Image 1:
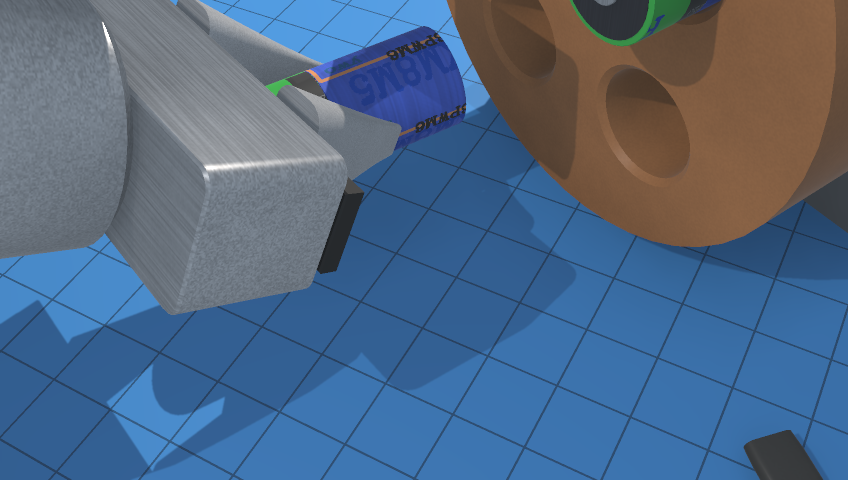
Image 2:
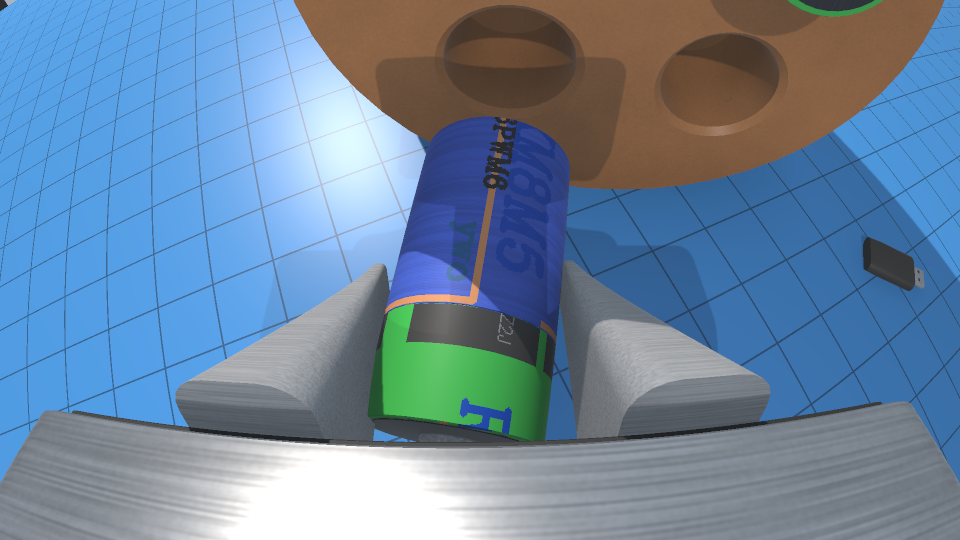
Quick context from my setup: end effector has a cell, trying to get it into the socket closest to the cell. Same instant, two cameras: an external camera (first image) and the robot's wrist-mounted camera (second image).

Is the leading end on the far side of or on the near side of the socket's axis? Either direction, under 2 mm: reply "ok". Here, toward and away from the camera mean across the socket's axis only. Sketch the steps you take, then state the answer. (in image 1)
Image 1: leading end at [440, 75], socket at [517, 31]
Image 2: leading end at [497, 166], socket at [509, 66]
Let g be the gap along the axis, d the offset away from image 1's camera, and s the offset downward in image 1
s ≈ 2.3 mm
In image 1 it looks 28.0 mm out along the axis: 0.86 g + 0.51 d = 28.0
In image 2 it looks -1.5 mm across the axis (right is positive): -0.72 d + 0.7 s = -1.5
Solving: g = 30.0 mm, d = 4.3 mm
=> far side
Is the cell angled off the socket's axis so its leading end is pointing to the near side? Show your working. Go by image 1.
Leading end at [440, 75]
20 mm back along its center line: [385, 97]
If it were straight, that would be at [388, 100]
The difference has a component of 1.5 px to the far side
At about 1.18 px/mm, that's 1.5 / 1.18 = 1.3 mm
Its tail end leans asin(1.3 / 20) = 4° that way, so its leading end points to the near side
=> yes
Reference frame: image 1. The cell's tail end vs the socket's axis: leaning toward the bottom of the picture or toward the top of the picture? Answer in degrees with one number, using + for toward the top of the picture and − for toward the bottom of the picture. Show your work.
Leading end at [440, 75]
20 mm back along its center line: [385, 97]
If it were straight, that would be at [388, 100]
The difference has a component of 3.4 px toward the top of the picture
At about 3.22 px/mm, that's 3.4 / 3.22 = 1.1 mm
Its tail end leans asin(1.1 / 20) = 3° that way, so its leading end points toward the bottom of the picture
=> +3
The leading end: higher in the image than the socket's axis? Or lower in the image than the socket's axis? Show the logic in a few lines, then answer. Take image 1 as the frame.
Leading end at [440, 75], socket at [517, 31]
Gap along the axis ≈ 30.0 mm
Pushed straight in, it lands at [514, 40]
Its miss has a component of 7.0 px toward the bottom of the picture
Scale that way ≈ 3.07 px/mm
Offset = 7.0 / 3.07 = 2.3 mm
=> lower
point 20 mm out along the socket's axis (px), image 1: [468, 54]
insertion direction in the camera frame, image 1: [0.83, -0.45, 0.34]
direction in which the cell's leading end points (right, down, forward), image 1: [0.87, -0.40, 0.29]
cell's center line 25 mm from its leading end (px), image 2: [481, 262]
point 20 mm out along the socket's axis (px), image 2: [506, 121]
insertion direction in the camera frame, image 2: [0.07, -0.89, 0.46]
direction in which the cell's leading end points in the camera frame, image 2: [0.15, -0.88, 0.45]
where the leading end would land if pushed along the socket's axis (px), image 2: [503, 79]
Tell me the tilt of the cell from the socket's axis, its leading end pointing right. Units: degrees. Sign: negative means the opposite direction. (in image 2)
+5
